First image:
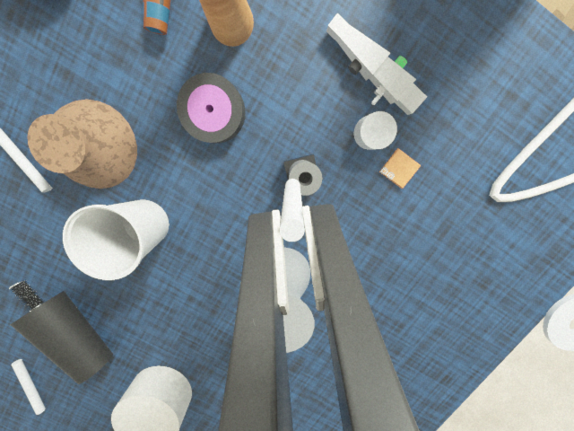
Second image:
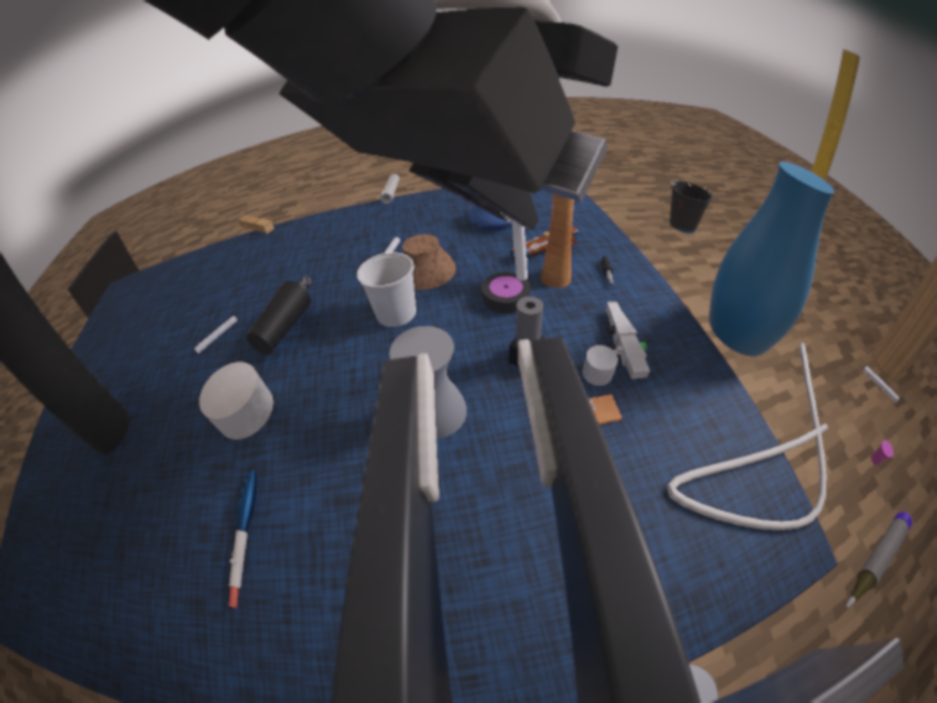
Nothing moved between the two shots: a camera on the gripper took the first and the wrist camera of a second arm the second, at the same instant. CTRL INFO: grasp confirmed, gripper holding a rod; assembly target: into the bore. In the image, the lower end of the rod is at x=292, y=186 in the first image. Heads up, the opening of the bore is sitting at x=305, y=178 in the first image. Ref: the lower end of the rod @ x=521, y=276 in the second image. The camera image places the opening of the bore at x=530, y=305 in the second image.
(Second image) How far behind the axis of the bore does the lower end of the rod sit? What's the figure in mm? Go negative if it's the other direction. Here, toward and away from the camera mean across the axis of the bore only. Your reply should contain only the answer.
+3.3
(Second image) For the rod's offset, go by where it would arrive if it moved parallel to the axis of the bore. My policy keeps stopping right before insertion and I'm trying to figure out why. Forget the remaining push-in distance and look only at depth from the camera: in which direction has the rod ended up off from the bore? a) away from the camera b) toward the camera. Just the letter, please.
a
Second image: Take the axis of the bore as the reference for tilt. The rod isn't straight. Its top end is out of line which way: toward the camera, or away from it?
toward
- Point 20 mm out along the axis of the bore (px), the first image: x=308, y=183
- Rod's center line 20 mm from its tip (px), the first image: x=292, y=198
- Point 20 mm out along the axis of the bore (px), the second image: x=531, y=279
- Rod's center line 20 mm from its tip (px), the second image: x=519, y=250
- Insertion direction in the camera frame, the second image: [0.06, 0.65, 0.75]
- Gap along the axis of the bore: 19.1 mm
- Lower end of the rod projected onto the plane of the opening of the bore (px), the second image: x=520, y=301
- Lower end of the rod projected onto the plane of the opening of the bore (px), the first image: x=292, y=181
